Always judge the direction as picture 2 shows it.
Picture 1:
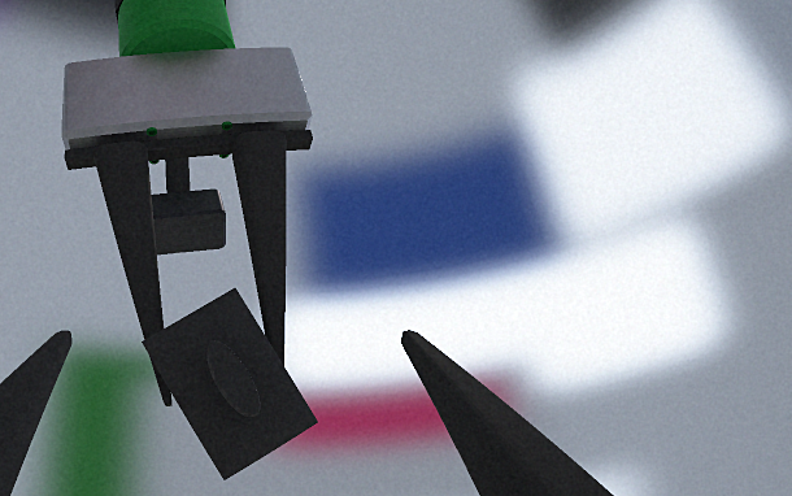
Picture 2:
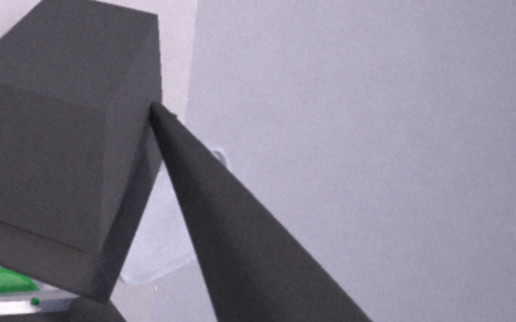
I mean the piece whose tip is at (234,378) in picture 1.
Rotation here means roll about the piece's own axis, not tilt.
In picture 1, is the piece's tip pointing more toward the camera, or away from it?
toward
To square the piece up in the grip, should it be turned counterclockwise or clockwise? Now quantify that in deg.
counterclockwise, 24 degrees
